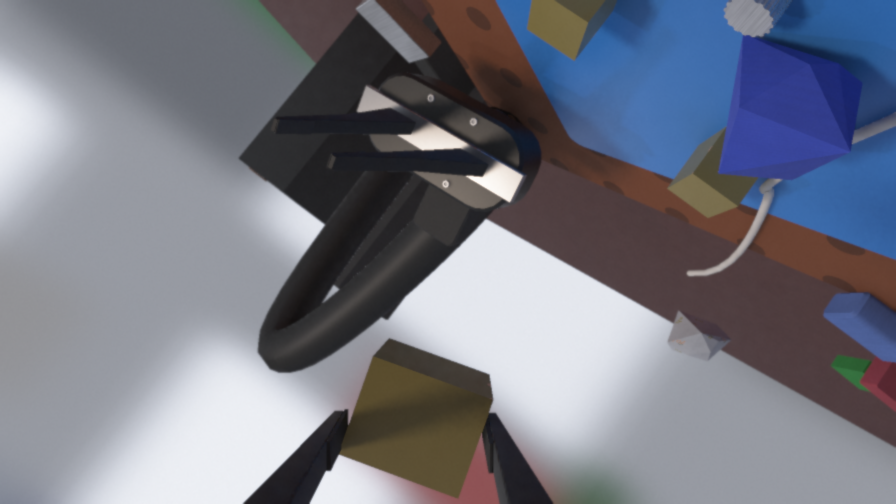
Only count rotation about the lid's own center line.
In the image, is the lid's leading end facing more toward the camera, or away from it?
away
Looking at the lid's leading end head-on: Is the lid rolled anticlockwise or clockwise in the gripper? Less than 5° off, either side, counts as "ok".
anticlockwise
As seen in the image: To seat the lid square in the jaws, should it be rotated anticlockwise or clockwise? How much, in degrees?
anticlockwise, 19°
